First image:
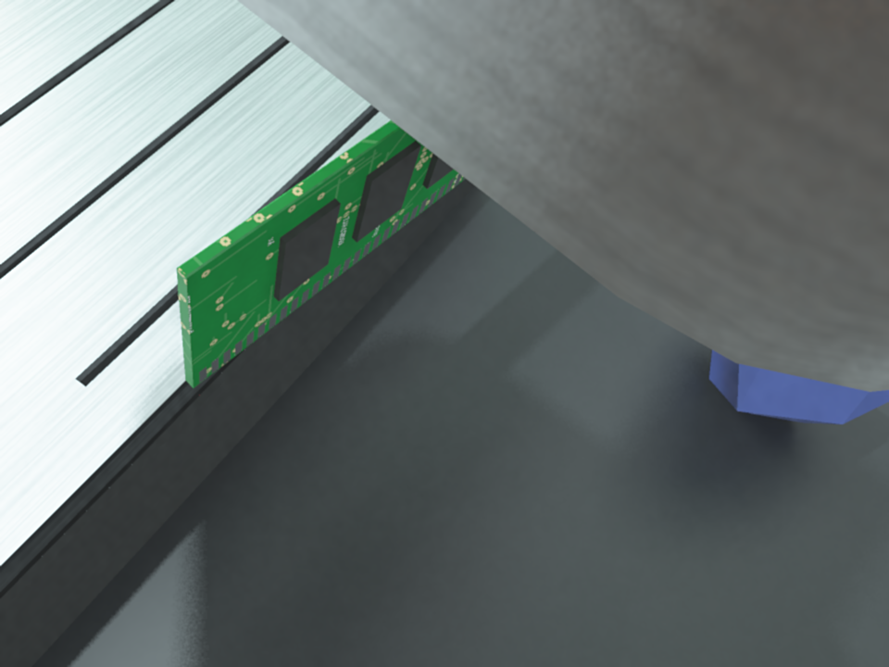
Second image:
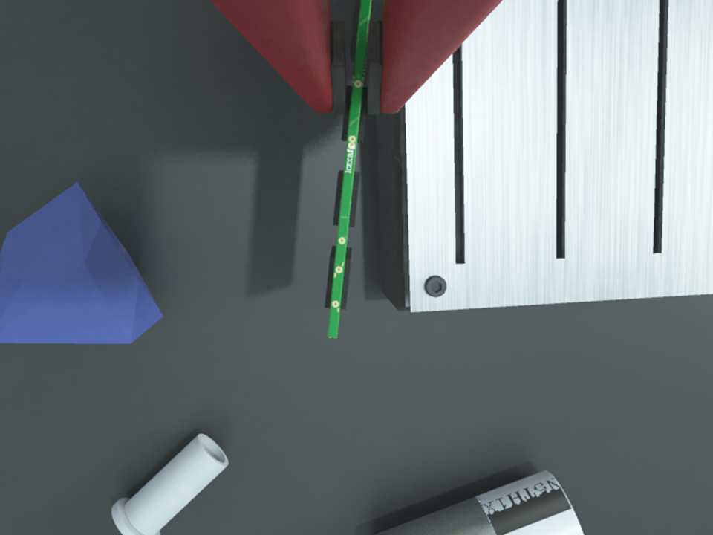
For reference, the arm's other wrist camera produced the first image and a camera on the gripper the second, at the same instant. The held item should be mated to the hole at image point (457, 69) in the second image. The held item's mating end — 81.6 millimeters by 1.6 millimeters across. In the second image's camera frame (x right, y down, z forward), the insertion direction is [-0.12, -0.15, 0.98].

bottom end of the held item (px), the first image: (403, 220)
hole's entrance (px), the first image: (269, 206)
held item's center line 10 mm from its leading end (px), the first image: (416, 182)
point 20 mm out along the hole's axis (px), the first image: (262, 121)
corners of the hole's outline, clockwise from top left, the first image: (81, 372), (407, 71), (416, 76), (92, 380)
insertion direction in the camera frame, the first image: [-0.11, 0.50, 0.86]
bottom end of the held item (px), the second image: (357, 94)
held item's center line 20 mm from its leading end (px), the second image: (358, 85)
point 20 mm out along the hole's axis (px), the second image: (485, 57)
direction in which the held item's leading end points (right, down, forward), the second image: [0.00, -0.16, 0.99]
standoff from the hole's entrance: 10.2 mm
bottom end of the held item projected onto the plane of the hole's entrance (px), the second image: (351, 98)
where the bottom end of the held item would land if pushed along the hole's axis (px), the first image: (399, 258)
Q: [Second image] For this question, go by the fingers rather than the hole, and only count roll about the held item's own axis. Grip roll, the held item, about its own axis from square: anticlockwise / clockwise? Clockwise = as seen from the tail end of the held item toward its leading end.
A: clockwise
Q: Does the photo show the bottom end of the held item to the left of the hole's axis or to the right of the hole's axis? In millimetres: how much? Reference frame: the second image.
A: 22.3 mm left
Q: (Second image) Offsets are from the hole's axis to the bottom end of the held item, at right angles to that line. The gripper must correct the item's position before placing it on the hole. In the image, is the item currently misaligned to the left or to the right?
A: To the left
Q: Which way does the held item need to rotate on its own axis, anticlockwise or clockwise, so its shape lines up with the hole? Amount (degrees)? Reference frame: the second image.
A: 7.9° anticlockwise
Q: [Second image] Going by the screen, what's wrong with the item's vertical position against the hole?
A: It's low
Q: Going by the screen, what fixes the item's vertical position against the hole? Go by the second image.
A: Bring it higher
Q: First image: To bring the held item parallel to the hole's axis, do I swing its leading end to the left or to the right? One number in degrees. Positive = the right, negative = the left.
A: 5.8
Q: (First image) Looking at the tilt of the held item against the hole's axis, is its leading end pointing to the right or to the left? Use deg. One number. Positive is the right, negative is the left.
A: -5.8
